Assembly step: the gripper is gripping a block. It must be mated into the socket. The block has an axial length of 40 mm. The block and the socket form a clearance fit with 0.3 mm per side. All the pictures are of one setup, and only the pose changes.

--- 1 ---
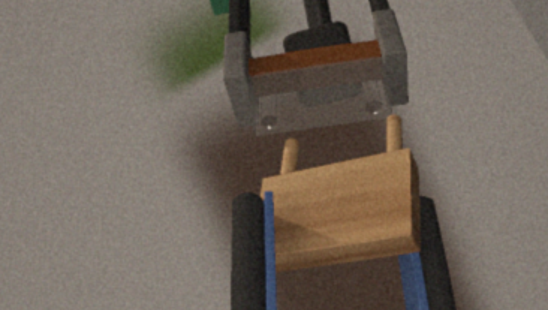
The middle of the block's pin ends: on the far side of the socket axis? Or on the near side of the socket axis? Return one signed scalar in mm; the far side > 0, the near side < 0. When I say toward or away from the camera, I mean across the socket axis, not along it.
0

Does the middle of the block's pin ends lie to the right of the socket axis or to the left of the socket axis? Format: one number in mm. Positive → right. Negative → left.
5

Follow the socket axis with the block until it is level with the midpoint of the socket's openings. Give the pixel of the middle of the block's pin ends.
(339, 111)

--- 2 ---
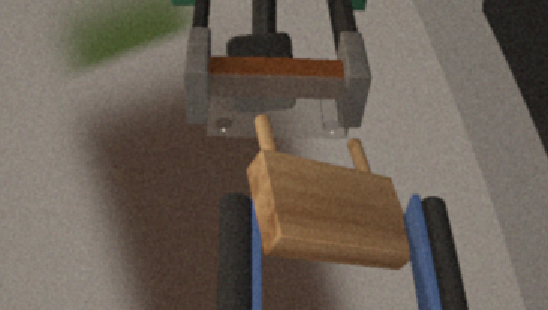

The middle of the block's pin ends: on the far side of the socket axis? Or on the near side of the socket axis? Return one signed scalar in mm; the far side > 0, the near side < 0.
-1

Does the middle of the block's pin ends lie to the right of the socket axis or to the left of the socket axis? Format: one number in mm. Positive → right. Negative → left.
9

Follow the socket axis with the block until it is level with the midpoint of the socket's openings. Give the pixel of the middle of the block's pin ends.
(308, 119)

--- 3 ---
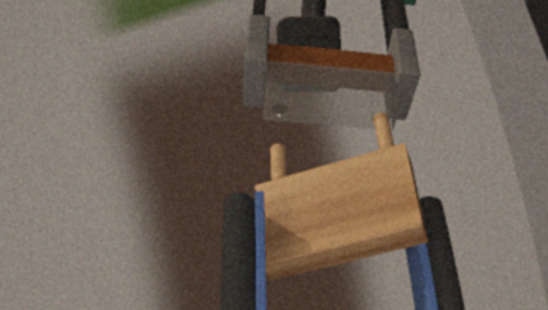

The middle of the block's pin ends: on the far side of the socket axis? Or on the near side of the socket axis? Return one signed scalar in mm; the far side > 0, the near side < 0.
-7

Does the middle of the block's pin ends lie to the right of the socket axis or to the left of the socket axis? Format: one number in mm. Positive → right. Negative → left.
-1

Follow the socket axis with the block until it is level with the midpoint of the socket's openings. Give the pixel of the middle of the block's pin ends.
(327, 98)

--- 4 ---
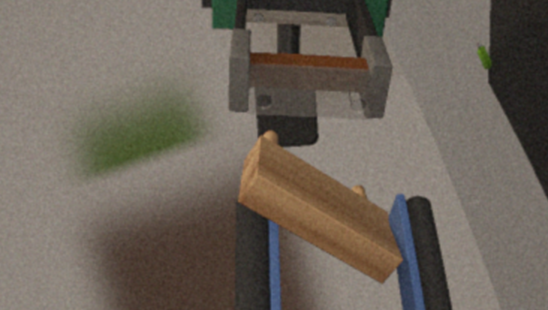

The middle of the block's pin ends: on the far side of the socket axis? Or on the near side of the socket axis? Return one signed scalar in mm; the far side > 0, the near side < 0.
4

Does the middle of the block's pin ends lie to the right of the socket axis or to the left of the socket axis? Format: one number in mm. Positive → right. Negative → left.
-1

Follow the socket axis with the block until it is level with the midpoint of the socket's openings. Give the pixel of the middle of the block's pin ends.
(309, 113)

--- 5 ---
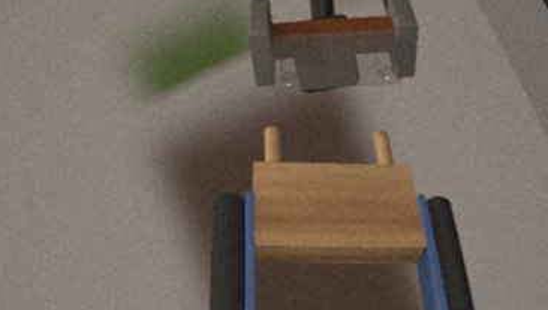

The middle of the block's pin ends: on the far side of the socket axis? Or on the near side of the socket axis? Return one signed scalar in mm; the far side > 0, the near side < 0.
-2

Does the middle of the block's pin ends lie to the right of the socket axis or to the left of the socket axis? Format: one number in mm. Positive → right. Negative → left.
-5

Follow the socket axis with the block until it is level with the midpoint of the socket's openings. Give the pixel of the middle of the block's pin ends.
(320, 72)

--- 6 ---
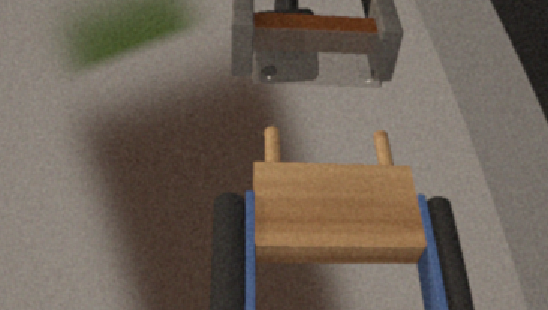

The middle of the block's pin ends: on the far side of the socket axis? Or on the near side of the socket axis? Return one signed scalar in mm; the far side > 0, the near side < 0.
0

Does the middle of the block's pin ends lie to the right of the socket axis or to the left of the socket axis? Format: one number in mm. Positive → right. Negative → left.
0

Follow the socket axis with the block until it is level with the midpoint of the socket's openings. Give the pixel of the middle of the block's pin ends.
(319, 73)

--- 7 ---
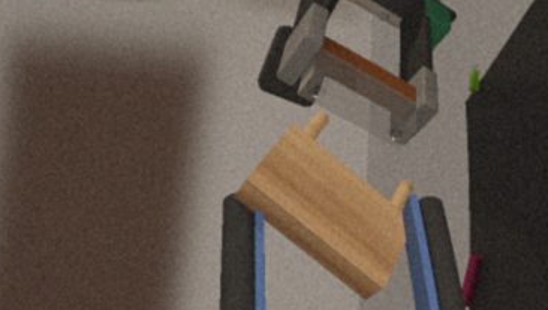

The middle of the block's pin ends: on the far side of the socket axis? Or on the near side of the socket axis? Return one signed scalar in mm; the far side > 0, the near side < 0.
-12

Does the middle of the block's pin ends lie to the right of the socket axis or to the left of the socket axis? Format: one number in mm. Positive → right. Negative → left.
3

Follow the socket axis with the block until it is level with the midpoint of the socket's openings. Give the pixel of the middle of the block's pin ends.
(371, 86)

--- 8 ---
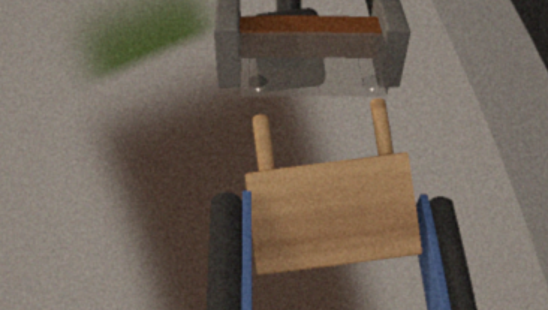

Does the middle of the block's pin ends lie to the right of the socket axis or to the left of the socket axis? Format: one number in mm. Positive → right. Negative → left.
0

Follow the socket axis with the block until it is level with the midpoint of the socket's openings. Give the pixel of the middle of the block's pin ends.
(315, 82)
